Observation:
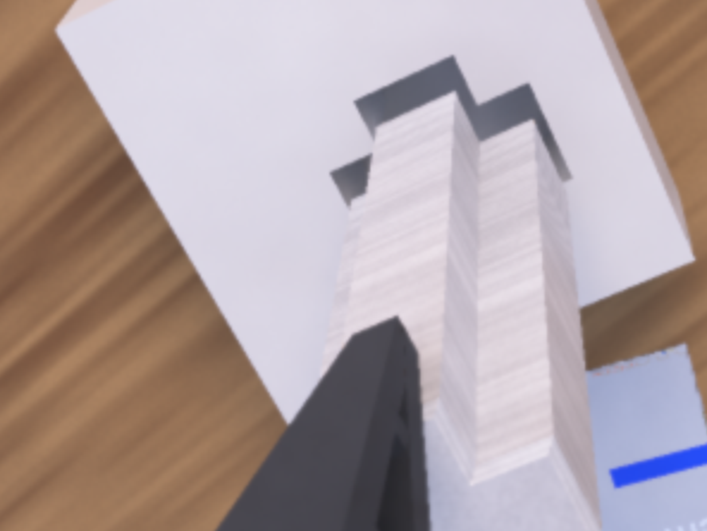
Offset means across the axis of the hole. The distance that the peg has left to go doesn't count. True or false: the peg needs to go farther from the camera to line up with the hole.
True
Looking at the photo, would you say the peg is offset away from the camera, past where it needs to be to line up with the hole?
No
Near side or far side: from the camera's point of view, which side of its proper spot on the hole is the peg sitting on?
Near side
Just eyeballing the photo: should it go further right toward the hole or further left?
It should go further left.
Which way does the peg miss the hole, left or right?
right
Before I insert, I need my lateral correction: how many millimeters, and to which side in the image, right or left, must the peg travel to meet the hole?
1 mm, left
